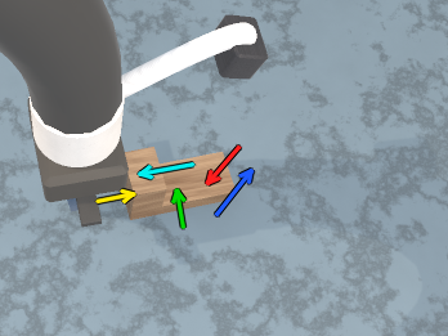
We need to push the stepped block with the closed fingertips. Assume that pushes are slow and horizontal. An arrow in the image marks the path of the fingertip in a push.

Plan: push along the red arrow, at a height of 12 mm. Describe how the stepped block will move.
It slides, and turns clockwise by about 10° (seen from above).
